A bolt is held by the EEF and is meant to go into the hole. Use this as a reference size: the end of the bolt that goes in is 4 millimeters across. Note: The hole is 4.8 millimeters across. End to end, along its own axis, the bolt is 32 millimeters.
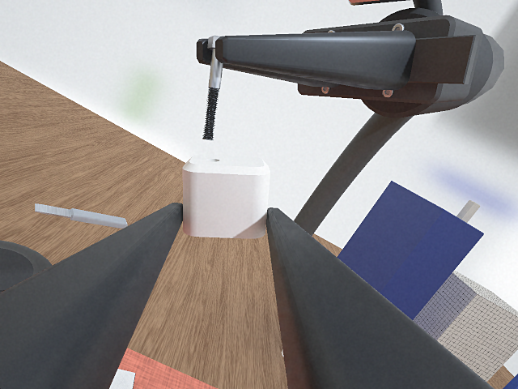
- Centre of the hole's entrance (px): (212, 160)
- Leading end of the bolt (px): (207, 139)
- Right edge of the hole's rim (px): (219, 160)
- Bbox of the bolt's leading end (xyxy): [201, 138, 213, 140]
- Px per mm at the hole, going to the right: 2.9
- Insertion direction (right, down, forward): [-0.06, 0.95, 0.30]
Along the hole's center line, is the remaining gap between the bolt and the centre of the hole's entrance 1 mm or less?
No
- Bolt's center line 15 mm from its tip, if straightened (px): (208, 92)
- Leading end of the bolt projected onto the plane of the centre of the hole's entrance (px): (207, 161)
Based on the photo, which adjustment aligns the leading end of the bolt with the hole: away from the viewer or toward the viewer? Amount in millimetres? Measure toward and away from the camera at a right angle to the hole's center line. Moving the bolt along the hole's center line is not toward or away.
Away, 3 mm
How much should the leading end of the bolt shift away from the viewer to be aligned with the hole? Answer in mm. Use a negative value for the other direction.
3
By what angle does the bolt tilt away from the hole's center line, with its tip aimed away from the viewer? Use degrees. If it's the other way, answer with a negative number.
-5
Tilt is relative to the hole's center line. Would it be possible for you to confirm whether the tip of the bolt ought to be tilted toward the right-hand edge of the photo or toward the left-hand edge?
It ought to be tilted toward the right-hand edge.
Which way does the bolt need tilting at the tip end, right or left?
Right
